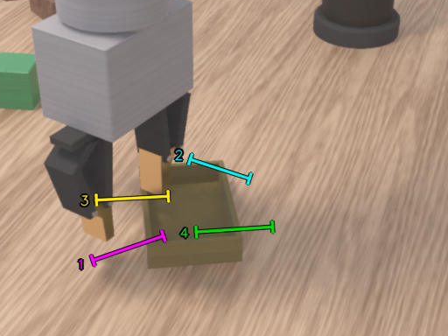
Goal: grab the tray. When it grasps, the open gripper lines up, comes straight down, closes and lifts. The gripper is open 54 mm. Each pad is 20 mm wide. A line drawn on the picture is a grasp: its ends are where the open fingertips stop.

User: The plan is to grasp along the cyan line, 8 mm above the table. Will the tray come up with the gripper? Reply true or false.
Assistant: false
